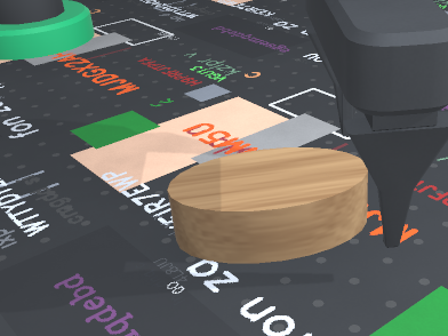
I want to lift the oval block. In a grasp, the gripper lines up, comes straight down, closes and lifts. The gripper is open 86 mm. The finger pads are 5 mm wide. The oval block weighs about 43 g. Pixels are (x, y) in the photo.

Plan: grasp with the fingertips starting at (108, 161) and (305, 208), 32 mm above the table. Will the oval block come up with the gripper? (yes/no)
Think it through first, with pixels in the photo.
Way in: clear.
Between the pads: nothing. They close 9 mm short of it.
Answer: no
